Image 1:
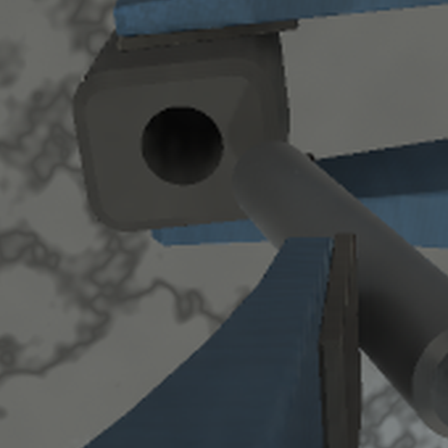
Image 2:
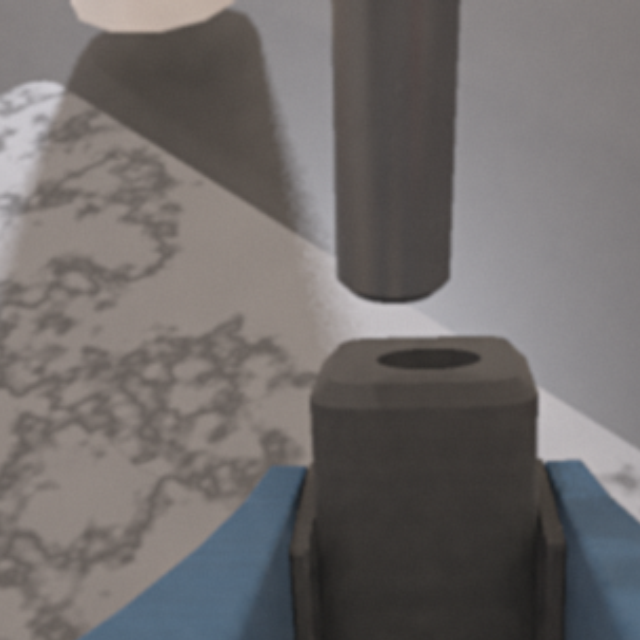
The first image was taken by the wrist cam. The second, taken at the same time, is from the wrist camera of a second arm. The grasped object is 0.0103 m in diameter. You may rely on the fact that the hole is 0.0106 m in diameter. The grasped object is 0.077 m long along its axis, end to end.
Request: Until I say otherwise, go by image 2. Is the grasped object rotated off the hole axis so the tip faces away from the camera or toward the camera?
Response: away
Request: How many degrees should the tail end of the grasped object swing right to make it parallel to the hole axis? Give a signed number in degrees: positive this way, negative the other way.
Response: -2
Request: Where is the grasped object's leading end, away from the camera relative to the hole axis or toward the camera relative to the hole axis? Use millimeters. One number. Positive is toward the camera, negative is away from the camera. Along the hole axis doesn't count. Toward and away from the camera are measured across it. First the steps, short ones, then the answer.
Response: Image 2: tip at (392, 286), hole at (428, 358)
Image 1: tip at (270, 179), hole at (182, 146)
Let g be the gap along the axis, d the offset away from image 2's camera, and s the offset to the right in image 2
s ≈ -3.2 mm
In image 2 it looks 6.5 mm out along the axis: 0.98 g + 0.2 d = 6.5
In image 1 it looks 11.6 mm across the axis (right is positive): -0.9 d - 0.43 s = 11.6
Solving: g = 9.0 mm, d = -11.4 mm
Answer: 11.4
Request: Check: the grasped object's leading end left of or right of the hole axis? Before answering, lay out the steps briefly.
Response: Tip at (392, 286), hole at (428, 358)
Gap along the axis ≈ 9.0 mm
Pushed straight in, it lands at (395, 384)
Its miss has a component of 33.6 px left
Scale that way ≈ 10.38 px/mm
Offset = 33.6 / 10.38 = 3.2 mm
Answer: left
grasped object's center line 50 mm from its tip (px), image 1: (383, 291)
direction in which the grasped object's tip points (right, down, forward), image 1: [-0.29, -0.28, 0.92]
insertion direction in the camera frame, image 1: [-0.05, -0.36, 0.93]
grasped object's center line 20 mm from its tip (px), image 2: (395, 54)
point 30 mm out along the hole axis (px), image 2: (422, 39)
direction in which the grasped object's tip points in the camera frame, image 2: [-0.01, 0.84, 0.55]
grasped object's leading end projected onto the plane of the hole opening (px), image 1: (272, 159)
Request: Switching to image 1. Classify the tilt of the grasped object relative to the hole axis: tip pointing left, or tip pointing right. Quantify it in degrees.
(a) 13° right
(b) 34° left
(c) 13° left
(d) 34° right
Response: c
